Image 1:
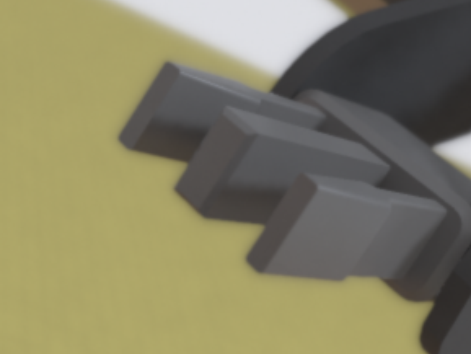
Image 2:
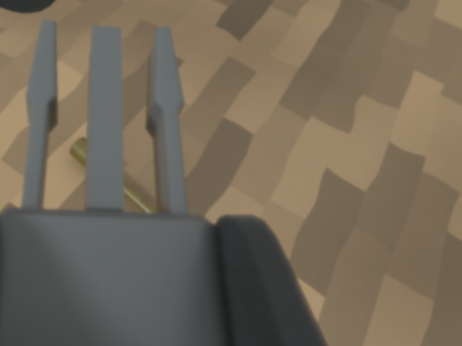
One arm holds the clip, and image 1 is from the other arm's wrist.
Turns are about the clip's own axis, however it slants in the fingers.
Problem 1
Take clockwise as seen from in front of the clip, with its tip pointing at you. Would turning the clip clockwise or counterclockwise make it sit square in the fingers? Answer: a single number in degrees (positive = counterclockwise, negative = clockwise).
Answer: -4

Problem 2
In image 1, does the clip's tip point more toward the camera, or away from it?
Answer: toward

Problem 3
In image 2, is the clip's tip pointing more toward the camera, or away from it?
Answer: away

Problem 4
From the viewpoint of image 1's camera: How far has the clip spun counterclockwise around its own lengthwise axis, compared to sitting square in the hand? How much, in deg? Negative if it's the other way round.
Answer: 4
